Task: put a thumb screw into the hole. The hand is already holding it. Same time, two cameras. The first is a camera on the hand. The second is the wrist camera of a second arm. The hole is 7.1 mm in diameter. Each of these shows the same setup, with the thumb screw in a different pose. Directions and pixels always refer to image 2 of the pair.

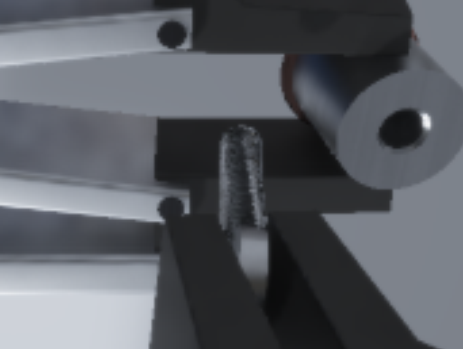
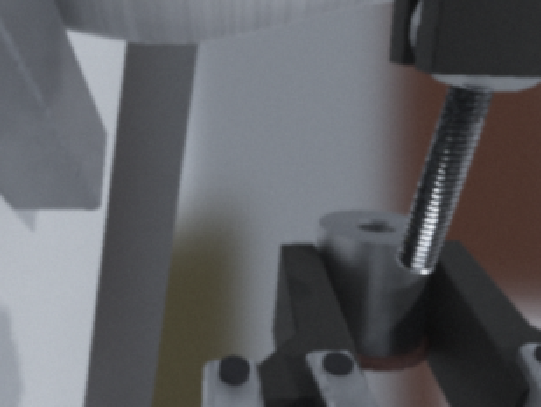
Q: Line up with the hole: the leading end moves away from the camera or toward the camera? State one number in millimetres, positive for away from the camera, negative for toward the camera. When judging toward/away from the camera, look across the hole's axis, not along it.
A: 26.3
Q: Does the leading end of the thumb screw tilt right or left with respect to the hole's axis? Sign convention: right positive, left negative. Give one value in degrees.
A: -9.2
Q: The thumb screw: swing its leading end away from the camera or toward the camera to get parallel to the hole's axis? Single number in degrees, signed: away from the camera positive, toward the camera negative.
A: -13.2
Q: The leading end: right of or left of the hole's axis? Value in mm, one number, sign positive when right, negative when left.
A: 6.9
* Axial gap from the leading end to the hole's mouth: 2.6 mm

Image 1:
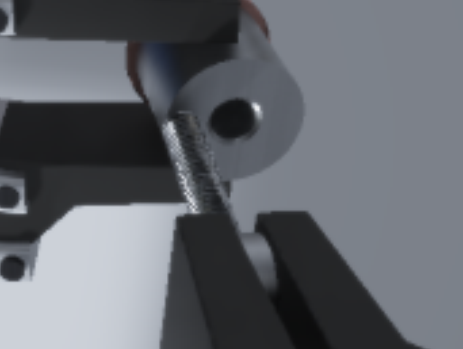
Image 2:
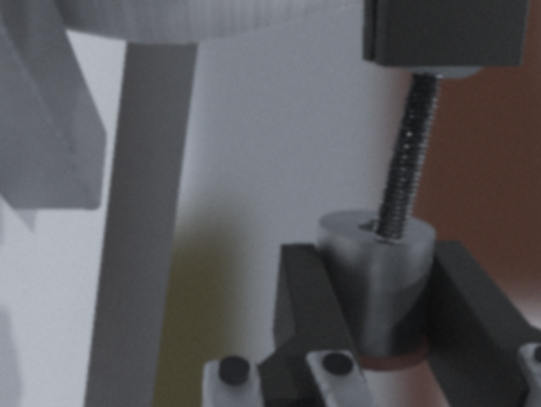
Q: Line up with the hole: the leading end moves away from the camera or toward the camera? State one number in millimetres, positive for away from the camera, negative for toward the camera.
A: 8.1
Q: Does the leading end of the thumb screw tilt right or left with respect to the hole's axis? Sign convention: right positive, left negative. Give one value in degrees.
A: -7.2
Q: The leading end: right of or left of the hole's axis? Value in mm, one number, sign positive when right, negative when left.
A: 2.3
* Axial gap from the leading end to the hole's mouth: 0.5 mm

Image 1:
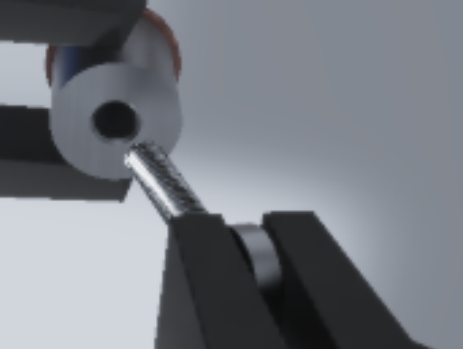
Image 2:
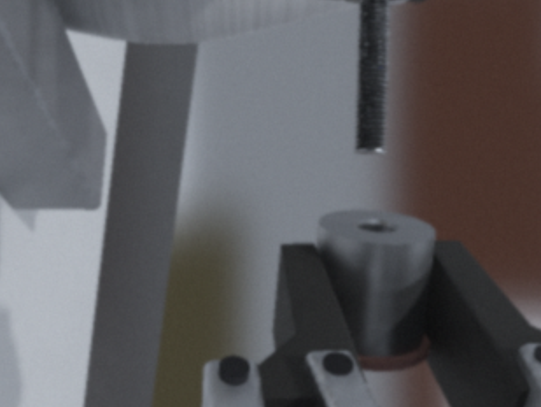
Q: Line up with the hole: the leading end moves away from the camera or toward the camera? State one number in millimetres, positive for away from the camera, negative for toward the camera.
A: -3.2
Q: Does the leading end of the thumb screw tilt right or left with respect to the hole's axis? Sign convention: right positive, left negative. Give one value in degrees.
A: 3.5
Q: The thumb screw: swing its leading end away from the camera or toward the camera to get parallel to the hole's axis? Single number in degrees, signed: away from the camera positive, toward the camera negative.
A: 17.1
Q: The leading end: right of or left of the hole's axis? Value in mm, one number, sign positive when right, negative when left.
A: -2.3
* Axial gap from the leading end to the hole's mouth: 13.2 mm
